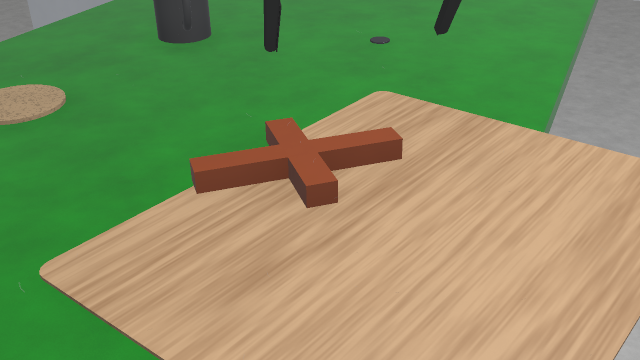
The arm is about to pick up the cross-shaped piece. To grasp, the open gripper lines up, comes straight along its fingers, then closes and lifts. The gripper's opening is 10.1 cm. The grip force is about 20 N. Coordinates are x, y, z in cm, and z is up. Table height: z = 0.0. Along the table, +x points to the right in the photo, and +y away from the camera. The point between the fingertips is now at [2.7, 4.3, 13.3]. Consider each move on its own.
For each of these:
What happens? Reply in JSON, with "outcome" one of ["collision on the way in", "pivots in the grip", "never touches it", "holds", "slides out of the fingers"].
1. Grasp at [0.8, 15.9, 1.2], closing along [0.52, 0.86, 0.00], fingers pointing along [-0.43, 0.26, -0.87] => {"outcome": "collision on the way in"}
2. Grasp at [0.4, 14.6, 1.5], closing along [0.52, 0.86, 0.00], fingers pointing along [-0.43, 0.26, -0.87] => {"outcome": "collision on the way in"}
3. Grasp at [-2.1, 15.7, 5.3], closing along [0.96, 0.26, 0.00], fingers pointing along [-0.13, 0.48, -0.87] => {"outcome": "never touches it"}
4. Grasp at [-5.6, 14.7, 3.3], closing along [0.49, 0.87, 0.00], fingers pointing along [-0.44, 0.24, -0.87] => {"outcome": "never touches it"}
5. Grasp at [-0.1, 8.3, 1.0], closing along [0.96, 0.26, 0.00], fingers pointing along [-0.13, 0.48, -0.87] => {"outcome": "holds"}
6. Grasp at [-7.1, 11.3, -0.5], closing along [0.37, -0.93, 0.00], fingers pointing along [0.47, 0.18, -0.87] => {"outcome": "collision on the way in"}
